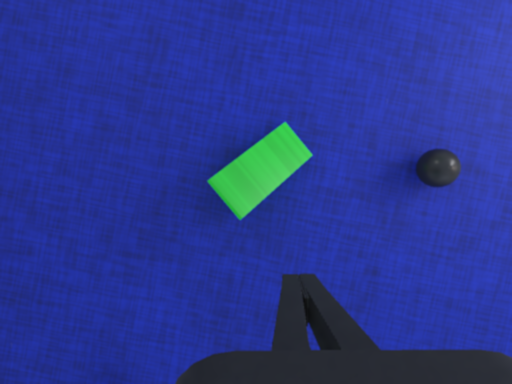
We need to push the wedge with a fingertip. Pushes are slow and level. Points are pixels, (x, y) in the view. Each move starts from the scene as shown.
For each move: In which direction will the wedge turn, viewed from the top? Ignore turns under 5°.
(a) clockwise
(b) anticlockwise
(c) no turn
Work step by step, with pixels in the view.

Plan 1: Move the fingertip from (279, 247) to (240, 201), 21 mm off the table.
Center of mass: (253, 176)
Looking along the push, its line passes 19 mm left of the center of mass.
Pushing on the left turns it clockwise.
Answer: a

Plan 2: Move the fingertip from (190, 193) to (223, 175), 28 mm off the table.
Center of mass: (253, 176)
Looking along the push, its line passes 11 mm left of the center of mass.
Pushing on the left turns it clockwise.
Answer: a

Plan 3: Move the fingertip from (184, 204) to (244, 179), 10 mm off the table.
Center of mass: (253, 176)
The line of the push goes through the center of mass.
That leaves almost no lever to turn it.
Answer: c
